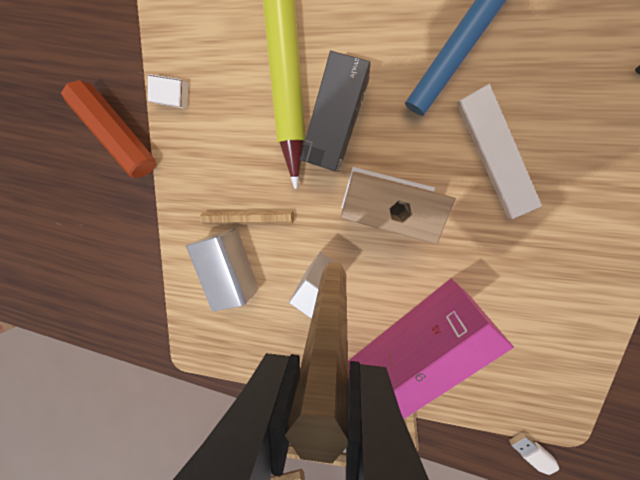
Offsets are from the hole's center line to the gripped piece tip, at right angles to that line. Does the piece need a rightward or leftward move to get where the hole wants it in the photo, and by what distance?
Rightward, 27.4 mm
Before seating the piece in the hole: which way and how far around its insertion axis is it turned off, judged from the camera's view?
counterclockwise 13.1°
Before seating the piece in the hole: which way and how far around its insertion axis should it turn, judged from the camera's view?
clockwise 13.1°
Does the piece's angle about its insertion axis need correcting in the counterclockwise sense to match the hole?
No.
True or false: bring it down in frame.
False
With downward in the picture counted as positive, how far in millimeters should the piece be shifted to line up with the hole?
-20.1 mm
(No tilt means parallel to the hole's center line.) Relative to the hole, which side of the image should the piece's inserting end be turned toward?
Right
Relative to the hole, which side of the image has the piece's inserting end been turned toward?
Left
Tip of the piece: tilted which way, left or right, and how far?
3.6° to the left
